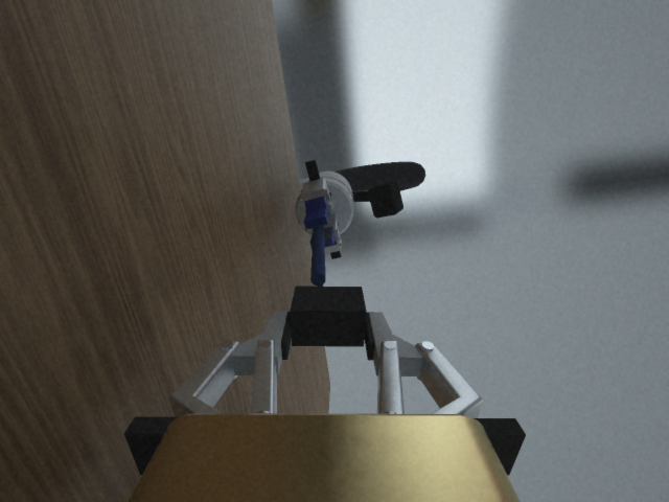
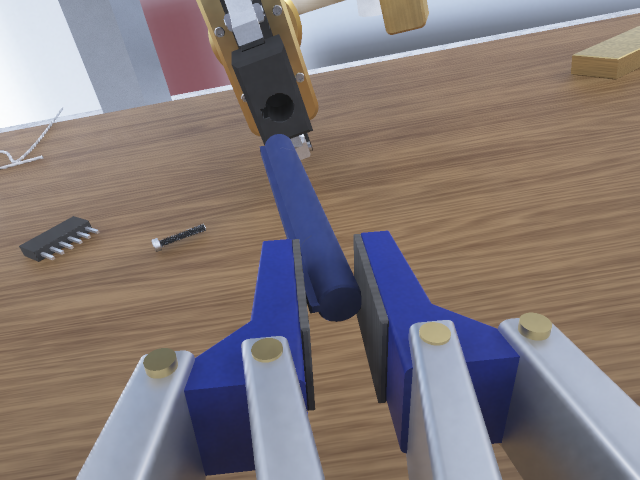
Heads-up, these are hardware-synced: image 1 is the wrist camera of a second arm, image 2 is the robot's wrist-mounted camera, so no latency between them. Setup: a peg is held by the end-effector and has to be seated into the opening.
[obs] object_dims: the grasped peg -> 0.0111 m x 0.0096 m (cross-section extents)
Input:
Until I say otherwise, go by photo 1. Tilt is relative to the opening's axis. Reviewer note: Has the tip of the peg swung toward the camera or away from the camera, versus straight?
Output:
The tip has swung 3.4° away from the camera.
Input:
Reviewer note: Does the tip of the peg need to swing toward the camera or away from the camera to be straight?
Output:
The tip needs to swing 3.4° toward the camera.
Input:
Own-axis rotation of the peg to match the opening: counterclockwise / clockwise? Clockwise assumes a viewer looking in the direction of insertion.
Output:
counterclockwise
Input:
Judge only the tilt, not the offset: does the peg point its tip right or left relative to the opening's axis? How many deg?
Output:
2.2 degrees right
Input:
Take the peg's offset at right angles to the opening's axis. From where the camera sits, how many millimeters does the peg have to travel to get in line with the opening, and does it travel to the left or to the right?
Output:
3 mm, to the right
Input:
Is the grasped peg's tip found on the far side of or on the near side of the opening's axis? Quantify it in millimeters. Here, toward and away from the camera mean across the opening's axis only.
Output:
4 mm to the far side
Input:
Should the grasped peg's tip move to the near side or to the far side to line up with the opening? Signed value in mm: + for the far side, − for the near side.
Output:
-4
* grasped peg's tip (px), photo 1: (318, 280)
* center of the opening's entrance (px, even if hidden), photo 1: (322, 299)
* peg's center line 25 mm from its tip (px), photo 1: (318, 260)
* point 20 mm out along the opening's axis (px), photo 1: (322, 281)
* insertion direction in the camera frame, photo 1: [0.01, 0.40, -0.92]
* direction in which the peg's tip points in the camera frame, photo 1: [0.04, 0.46, -0.89]
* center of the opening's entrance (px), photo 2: (279, 107)
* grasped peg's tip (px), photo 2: (278, 147)
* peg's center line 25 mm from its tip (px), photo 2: (291, 179)
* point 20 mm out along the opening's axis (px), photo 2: (284, 125)
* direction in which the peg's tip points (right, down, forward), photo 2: [-0.22, -0.53, 0.82]
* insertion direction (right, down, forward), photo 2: [-0.15, -0.52, 0.84]
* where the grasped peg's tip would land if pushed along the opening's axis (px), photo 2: (272, 119)
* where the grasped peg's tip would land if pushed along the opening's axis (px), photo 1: (316, 306)
